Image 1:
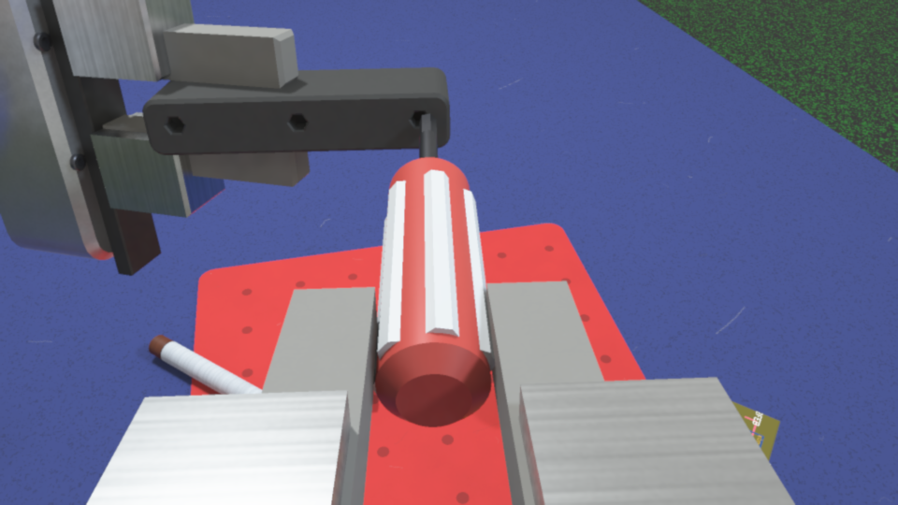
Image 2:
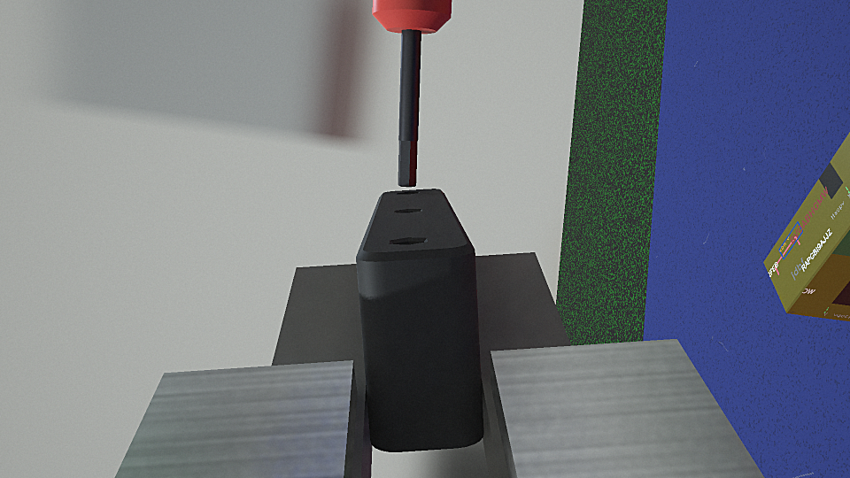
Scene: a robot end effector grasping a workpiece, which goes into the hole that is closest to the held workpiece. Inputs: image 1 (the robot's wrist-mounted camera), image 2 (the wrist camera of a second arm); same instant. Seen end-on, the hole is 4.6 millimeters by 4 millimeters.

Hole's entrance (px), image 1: (419, 119)
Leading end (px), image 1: (427, 120)
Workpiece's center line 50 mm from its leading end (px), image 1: (430, 230)
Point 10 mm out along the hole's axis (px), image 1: (419, 133)
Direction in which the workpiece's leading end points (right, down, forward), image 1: [-0.03, -0.57, 0.82]
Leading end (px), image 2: (407, 186)
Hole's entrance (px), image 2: (408, 193)
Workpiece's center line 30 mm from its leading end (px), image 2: (411, 45)
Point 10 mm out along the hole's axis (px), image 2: (405, 147)
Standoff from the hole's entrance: 1.3 mm
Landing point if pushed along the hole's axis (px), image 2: (407, 192)
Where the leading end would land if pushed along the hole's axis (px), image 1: (427, 119)
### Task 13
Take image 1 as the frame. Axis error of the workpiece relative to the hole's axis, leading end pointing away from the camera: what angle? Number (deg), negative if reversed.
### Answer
-5
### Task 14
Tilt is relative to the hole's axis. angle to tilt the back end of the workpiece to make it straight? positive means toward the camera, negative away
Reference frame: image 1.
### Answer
+5°
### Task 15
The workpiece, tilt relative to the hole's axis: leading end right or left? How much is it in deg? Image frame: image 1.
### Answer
0°
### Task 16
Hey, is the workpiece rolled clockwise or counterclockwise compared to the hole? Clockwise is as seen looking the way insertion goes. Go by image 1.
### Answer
Counterclockwise
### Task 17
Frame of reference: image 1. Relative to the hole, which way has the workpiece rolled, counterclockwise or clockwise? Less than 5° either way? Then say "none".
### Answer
Counterclockwise
